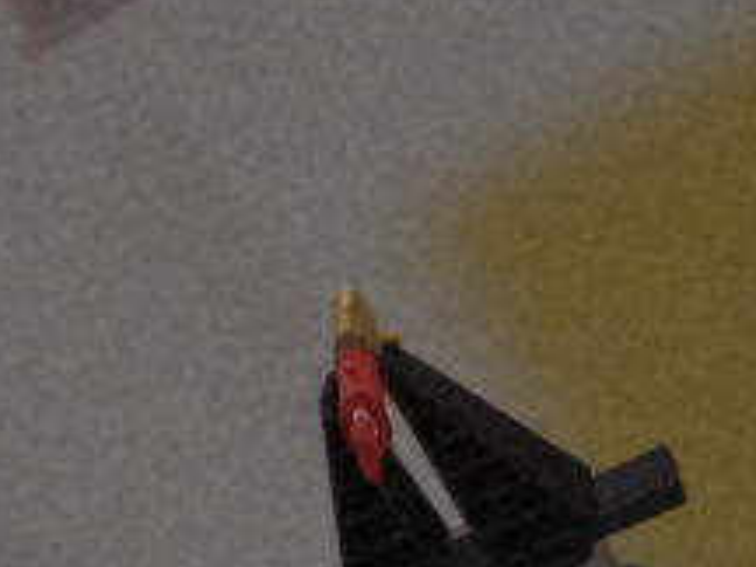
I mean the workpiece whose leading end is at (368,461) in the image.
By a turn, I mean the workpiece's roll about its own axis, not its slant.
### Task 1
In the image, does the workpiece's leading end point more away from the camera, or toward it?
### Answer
toward
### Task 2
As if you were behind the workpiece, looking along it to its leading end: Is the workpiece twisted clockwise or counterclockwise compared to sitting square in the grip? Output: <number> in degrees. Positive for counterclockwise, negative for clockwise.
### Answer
13
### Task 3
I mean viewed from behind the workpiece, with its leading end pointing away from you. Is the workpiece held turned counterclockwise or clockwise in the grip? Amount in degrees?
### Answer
counterclockwise, 13°
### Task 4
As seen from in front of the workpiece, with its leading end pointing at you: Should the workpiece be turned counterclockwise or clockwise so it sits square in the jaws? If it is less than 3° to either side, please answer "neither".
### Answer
counterclockwise
